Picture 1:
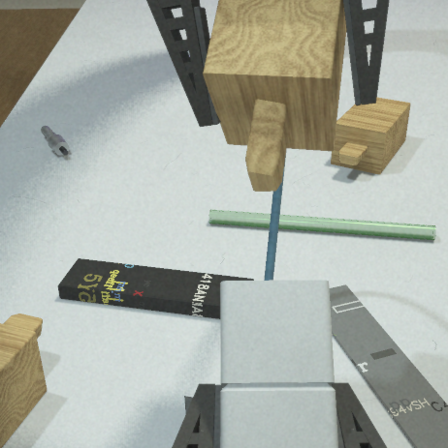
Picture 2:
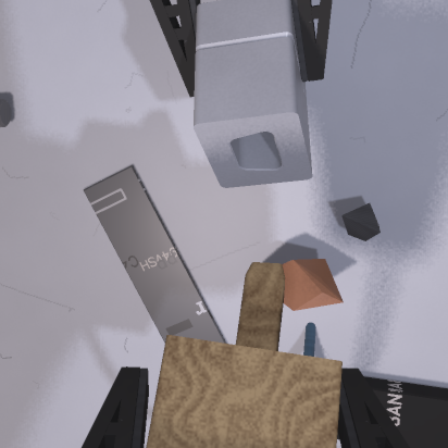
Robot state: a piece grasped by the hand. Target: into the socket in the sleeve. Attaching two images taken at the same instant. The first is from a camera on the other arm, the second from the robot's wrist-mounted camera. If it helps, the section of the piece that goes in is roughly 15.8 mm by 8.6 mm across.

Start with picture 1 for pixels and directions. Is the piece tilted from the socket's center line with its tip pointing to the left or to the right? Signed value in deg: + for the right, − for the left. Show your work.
Tip at (262, 182)
50 mm back along its center line: (286, 30)
If it were straight, that would be at (259, 23)
The difference has a component of 27.1 px to the right
At about 3.4 px/mm, that's 27.1 / 3.4 = 8.0 mm
Its rear end leans asin(8.0 / 50) = 9° that way, so its tip points to the left
Answer: -9

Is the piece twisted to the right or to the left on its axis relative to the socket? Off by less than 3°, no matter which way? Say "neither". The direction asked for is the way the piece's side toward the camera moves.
left

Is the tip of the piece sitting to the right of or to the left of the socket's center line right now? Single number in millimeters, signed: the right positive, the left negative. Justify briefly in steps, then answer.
Tip at (262, 182), socket at (271, 293)
Gap along the axis ≈ 29.9 mm
Pushed straight in, it lands at (265, 294)
Its miss has a component of 6.3 px to the left
Scale that way ≈ 4.05 px/mm
Offset = 6.3 / 4.05 = 1.6 mm
Answer: -1.6

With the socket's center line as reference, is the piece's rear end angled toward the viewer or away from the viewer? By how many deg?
away, 3°
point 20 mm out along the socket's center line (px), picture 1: (269, 216)
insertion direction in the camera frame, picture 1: [0.01, 0.94, -0.34]
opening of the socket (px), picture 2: (256, 153)
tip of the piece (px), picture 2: (267, 270)
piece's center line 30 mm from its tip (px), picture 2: (249, 412)
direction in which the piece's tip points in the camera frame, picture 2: [0.17, -0.88, 0.44]
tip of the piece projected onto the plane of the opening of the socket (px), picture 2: (263, 155)

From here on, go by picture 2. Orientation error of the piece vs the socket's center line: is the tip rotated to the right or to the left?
right

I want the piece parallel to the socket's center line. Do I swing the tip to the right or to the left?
left
